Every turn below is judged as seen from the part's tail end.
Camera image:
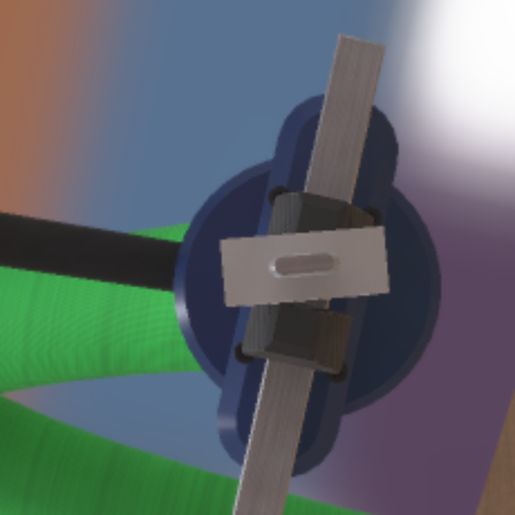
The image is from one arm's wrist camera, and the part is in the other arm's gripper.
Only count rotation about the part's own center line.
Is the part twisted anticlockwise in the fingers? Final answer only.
no
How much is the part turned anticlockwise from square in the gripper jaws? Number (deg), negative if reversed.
-17
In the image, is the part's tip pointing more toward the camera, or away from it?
toward
